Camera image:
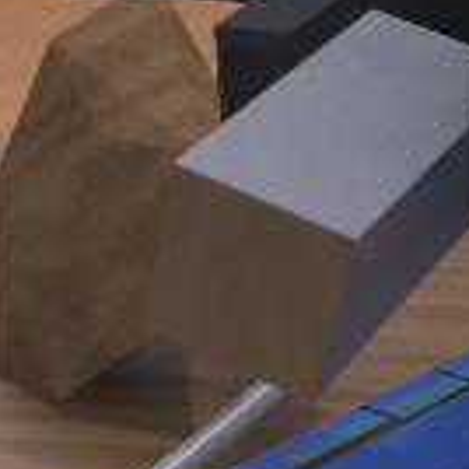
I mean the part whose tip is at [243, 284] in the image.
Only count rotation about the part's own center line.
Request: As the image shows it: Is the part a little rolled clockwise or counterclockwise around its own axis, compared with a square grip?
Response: Clockwise

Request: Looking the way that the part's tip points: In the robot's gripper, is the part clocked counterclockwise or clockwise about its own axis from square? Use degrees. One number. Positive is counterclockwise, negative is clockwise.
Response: +16
